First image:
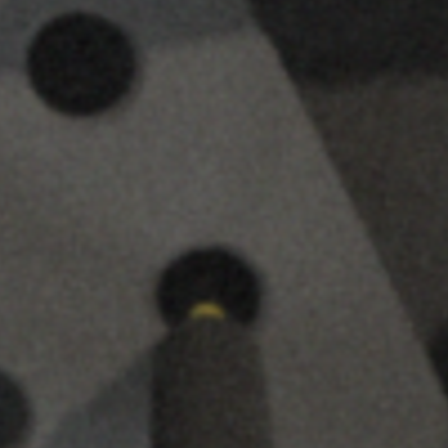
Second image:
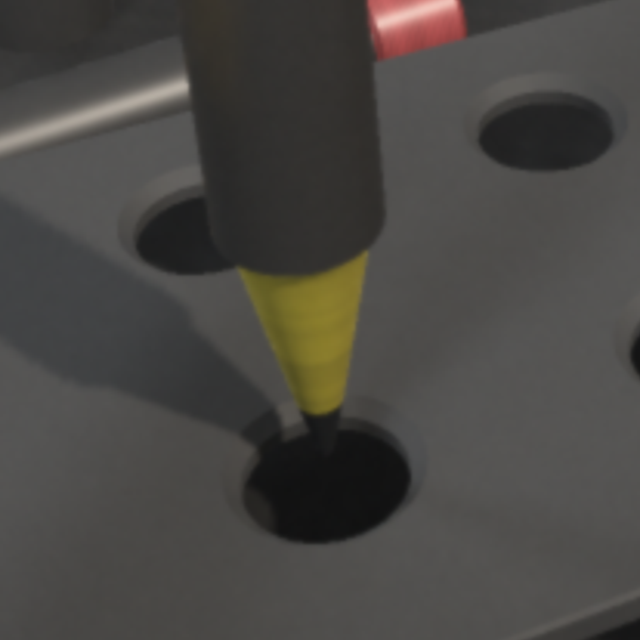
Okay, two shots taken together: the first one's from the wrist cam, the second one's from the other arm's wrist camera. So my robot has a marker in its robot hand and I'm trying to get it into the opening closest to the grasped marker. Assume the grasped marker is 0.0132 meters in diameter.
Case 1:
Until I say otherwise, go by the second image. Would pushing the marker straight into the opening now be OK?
Yes. It's lined up and straight, so slide it straight in.
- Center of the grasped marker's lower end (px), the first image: (205,303)
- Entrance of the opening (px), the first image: (207,301)
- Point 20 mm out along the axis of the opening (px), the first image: (210,351)
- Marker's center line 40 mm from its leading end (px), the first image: (210,413)
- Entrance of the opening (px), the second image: (324,466)
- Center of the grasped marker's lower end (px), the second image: (325,449)
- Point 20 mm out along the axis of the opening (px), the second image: (301,283)
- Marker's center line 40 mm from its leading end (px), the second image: (278,50)
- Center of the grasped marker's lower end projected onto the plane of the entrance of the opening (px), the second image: (327,462)
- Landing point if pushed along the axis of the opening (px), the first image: (204,300)
